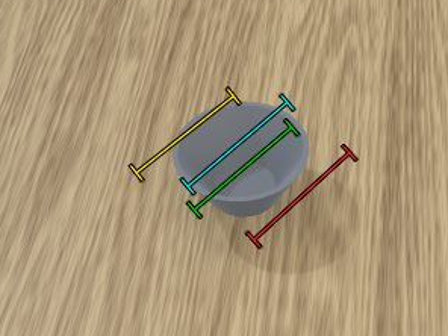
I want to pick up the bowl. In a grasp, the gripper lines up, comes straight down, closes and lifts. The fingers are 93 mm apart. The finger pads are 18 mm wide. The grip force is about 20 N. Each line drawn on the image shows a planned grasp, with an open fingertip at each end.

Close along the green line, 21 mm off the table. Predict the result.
It's held firmly, and lifts cleanly.
